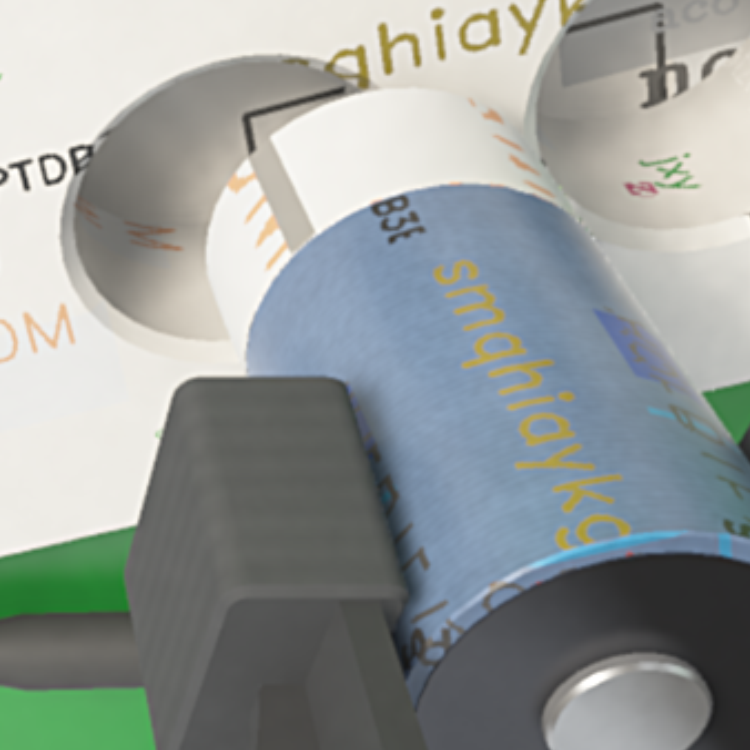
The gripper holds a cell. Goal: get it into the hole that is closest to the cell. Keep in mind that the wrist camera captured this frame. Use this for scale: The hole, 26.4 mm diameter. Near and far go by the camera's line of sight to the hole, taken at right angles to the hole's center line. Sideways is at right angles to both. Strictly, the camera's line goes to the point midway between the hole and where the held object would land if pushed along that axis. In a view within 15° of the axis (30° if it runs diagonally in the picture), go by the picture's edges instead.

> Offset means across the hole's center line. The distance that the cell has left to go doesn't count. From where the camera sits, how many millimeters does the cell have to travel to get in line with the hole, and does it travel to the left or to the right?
8.4 mm, to the left

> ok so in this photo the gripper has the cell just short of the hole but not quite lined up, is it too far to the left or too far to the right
too far to the right

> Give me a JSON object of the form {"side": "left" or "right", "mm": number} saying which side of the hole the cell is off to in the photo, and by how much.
{"side": "right", "mm": 8.4}
